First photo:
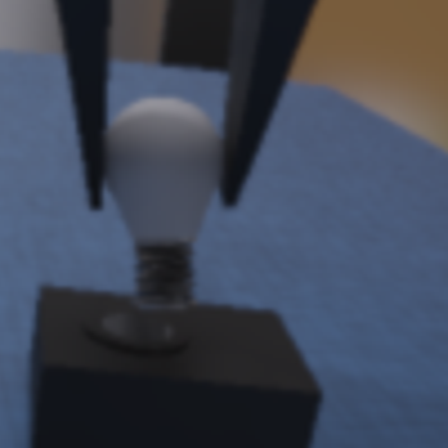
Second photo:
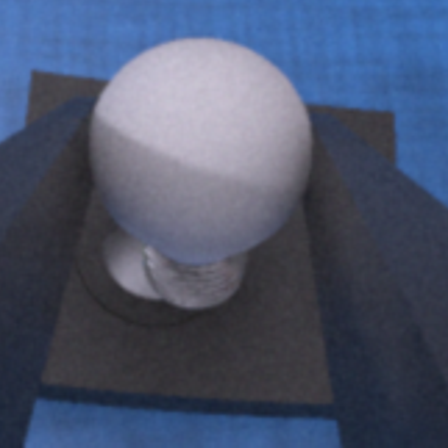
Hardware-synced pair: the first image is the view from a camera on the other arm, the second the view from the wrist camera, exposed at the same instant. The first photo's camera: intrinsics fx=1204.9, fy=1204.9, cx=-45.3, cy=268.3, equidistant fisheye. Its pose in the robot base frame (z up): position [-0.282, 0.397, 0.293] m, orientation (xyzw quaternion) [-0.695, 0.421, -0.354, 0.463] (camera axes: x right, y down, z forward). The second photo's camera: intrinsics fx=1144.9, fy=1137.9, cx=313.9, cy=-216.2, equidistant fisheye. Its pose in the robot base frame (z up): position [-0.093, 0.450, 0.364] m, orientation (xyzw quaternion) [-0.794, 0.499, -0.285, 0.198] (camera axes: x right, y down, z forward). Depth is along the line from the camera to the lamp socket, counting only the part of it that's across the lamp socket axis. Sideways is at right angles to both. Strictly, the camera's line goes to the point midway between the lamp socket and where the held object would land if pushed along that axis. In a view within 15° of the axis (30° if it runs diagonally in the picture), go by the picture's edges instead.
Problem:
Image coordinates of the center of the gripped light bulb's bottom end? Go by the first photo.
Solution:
(165, 304)
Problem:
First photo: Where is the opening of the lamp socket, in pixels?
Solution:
(137, 327)
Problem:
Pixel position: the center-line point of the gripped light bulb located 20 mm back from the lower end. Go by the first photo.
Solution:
(163, 208)
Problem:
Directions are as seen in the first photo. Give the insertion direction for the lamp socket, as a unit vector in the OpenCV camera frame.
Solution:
[-0.10, 0.94, 0.32]
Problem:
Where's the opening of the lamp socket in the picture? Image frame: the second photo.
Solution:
(155, 247)
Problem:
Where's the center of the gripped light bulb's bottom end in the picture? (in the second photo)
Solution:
(193, 265)
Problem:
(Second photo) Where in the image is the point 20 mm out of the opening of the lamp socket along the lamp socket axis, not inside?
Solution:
(176, 210)
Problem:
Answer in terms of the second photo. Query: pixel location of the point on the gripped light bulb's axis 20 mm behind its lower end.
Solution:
(197, 192)
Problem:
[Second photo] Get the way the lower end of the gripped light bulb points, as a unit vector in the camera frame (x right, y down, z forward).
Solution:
[-0.11, 0.78, 0.61]
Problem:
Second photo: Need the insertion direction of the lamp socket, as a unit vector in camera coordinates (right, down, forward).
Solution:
[-0.26, 0.60, 0.76]
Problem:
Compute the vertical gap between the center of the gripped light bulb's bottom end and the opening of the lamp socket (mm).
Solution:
7.1
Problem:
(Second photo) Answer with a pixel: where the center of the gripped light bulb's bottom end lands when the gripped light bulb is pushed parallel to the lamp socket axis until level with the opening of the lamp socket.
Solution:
(185, 277)
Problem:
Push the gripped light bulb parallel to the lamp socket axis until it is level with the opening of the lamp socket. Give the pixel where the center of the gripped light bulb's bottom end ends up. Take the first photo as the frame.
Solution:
(159, 336)
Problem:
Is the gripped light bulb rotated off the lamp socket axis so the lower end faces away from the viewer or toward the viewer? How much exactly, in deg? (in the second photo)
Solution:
8.2 degrees toward
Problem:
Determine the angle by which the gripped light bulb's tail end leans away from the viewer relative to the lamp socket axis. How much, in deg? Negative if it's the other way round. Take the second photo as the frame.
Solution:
+8.2
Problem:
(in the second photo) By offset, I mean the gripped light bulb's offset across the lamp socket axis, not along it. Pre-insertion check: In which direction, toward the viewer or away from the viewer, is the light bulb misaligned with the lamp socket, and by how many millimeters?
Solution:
Toward the viewer, 1.4 mm
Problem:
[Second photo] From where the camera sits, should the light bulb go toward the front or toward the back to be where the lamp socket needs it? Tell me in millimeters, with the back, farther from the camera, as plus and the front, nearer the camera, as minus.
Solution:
+1.4 mm
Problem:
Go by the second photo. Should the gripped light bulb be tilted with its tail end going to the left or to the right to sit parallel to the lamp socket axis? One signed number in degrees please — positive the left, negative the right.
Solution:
-13.5
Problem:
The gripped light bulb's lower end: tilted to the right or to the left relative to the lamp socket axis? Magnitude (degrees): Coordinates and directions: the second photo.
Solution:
13.5 degrees right
